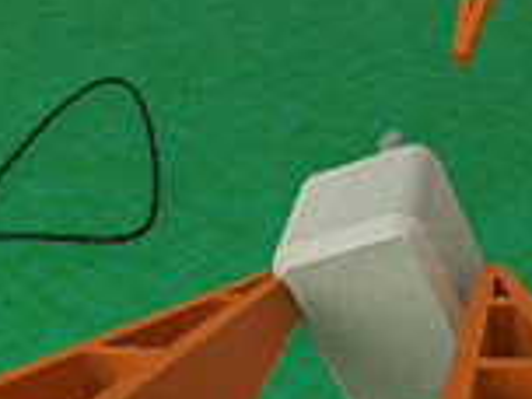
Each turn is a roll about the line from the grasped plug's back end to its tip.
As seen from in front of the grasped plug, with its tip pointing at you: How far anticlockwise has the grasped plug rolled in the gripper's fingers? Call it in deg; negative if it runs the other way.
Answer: -19

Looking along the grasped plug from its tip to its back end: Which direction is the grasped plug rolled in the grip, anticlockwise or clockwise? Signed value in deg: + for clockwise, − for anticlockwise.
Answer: 19

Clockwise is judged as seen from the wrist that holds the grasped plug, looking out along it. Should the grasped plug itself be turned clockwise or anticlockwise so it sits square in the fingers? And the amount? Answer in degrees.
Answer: clockwise, 19°

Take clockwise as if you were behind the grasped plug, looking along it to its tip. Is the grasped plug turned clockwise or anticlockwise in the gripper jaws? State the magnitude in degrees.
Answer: anticlockwise, 19°
